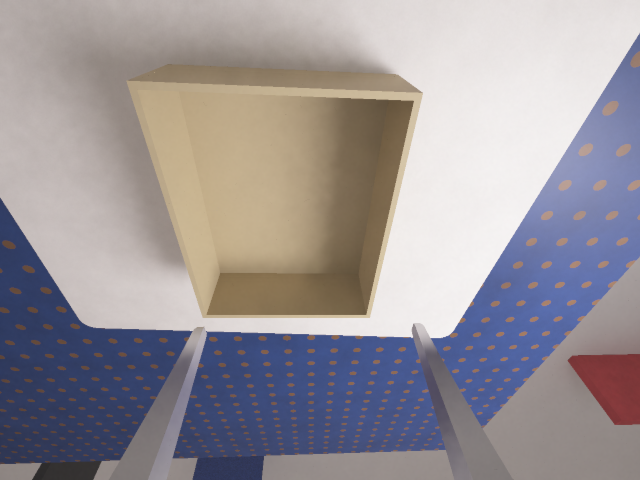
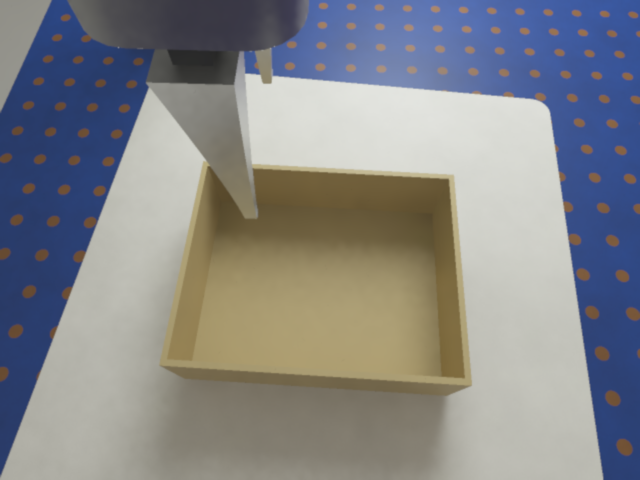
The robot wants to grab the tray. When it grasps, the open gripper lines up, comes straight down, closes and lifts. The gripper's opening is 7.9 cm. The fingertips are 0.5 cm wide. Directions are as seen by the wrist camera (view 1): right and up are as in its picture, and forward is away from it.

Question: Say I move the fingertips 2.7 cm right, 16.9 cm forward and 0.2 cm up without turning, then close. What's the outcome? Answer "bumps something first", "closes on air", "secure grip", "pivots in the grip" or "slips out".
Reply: secure grip

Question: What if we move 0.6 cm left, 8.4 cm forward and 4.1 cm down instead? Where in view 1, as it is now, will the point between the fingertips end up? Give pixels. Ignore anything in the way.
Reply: [305, 352]

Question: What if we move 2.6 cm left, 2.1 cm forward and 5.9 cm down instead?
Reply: [255, 444]

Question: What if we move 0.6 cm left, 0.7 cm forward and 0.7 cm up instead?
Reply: [295, 305]

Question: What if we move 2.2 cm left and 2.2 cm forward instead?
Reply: [263, 313]

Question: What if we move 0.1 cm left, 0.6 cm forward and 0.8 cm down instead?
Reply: [309, 342]

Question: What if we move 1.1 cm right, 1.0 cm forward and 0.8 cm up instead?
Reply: [337, 302]
